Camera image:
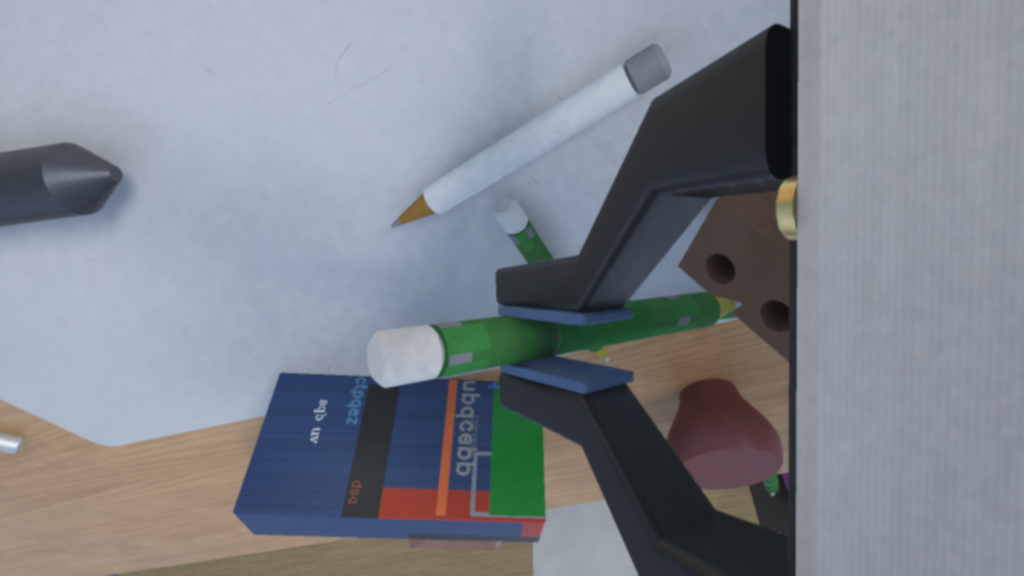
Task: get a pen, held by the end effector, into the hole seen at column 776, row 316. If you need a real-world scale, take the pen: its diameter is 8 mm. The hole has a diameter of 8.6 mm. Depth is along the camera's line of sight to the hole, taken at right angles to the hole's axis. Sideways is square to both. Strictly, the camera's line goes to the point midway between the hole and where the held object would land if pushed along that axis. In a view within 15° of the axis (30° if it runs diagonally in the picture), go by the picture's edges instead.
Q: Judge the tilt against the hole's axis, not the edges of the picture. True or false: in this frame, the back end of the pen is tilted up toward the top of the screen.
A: True
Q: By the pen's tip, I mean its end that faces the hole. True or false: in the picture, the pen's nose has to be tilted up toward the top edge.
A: True
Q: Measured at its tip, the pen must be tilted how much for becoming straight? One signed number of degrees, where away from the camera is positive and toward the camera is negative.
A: -14°
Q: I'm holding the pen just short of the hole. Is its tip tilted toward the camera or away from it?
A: Away from the camera.
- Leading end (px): [739, 304]
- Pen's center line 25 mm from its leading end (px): [676, 313]
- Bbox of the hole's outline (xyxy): [760, 300, 794, 332]
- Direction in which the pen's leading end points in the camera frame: [0.80, -0.07, 0.60]
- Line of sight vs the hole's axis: 39 deg
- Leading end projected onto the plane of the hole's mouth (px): [756, 292]
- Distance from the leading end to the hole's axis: 0.7 cm
